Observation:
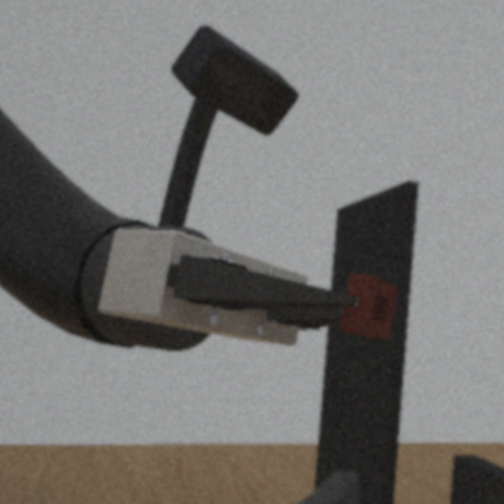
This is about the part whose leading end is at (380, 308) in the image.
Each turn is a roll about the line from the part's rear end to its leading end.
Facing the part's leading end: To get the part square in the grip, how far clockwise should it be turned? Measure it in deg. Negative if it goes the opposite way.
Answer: 0

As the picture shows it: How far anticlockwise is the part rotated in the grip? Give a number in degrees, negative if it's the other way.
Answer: 0
